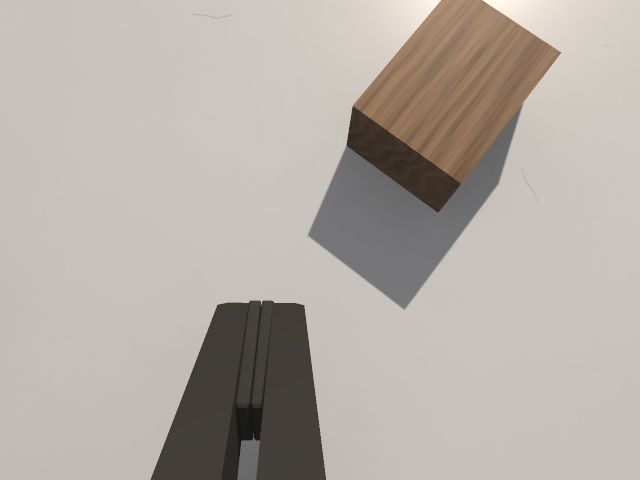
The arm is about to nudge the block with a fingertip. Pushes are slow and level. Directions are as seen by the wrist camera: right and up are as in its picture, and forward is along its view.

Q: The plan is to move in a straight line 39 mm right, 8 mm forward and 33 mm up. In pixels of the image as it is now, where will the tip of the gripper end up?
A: (444, 161)

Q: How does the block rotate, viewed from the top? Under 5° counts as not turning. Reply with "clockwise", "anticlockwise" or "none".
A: anticlockwise

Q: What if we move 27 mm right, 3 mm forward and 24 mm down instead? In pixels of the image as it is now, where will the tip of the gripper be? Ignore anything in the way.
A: (391, 432)

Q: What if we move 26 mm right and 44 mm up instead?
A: (391, 104)
